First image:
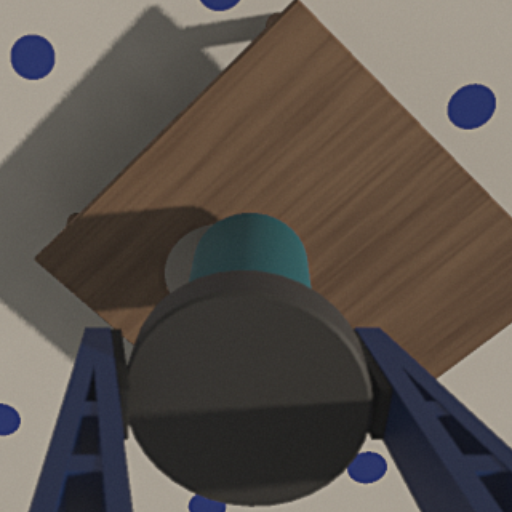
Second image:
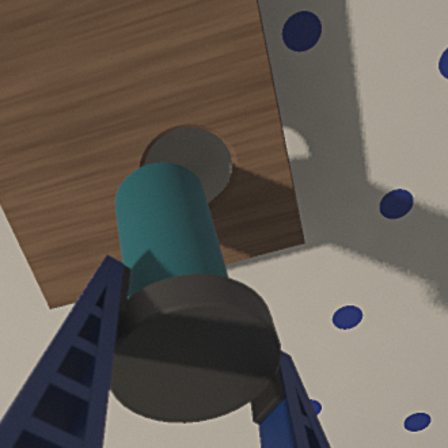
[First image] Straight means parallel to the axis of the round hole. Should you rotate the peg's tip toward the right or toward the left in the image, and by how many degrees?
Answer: Toward the left, 7°
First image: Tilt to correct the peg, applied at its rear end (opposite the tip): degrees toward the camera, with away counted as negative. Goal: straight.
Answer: -5°
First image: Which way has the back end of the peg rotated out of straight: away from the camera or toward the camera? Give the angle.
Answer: Toward the camera, 5°
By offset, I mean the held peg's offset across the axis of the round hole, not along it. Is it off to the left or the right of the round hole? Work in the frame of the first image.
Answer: right
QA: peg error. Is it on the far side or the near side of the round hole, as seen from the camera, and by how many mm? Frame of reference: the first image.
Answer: Near side, 4.7 mm
